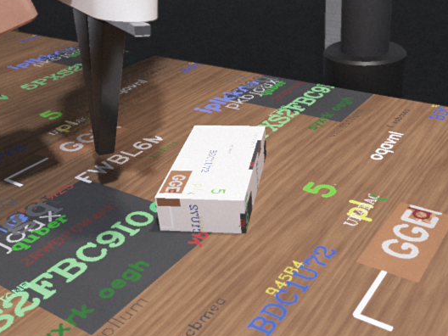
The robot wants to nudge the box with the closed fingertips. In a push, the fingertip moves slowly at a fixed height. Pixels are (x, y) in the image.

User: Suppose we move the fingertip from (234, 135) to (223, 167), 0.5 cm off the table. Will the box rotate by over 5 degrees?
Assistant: No
